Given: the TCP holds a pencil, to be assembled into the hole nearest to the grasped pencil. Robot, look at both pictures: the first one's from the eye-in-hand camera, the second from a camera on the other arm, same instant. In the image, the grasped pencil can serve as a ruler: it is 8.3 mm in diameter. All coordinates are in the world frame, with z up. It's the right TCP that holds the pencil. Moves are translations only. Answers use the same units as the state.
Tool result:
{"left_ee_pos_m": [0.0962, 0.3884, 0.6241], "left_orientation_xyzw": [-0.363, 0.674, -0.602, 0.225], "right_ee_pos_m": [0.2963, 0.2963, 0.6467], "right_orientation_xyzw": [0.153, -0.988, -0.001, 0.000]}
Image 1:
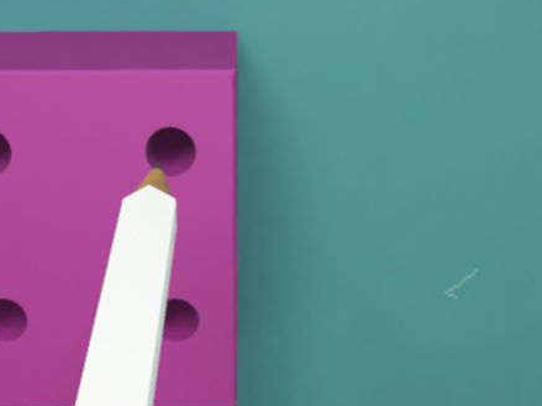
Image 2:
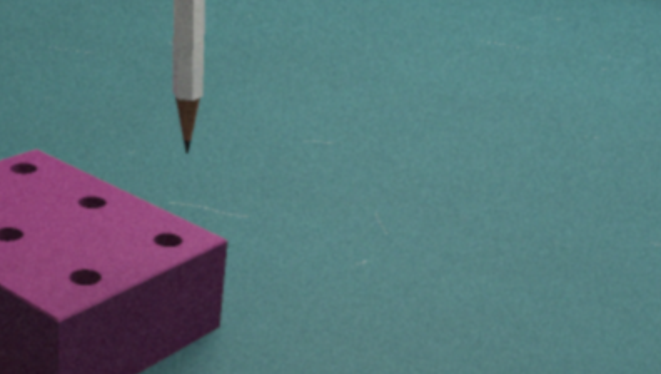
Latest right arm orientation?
[0.153, -0.988, -0.001, 0.000]
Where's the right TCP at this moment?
[0.2963, 0.2963, 0.6467]
